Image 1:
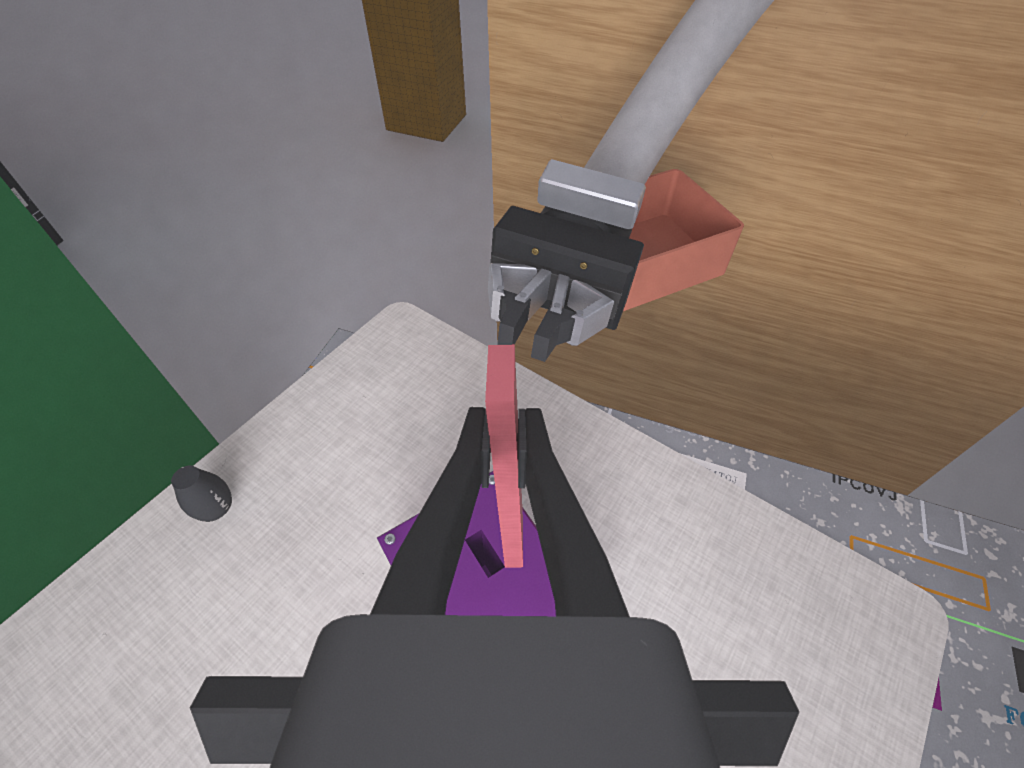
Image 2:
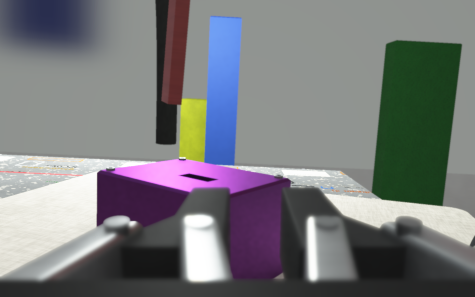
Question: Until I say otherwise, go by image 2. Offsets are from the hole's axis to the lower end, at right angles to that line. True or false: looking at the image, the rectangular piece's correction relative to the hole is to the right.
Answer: True

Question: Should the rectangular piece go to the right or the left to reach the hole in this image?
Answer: The right

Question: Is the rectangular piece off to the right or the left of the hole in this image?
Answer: The left

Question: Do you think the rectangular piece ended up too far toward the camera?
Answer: No

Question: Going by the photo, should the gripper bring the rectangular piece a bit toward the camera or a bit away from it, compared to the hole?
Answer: A bit toward the camera, 7 mm.

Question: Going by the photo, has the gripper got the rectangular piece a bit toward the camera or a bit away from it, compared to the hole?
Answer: A bit away from the camera, 7 mm.

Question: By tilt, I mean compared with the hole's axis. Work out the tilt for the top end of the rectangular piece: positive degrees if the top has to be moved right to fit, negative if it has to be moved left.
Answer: -3°

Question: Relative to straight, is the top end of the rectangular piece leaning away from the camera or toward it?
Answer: It leans 3 degrees toward the camera.
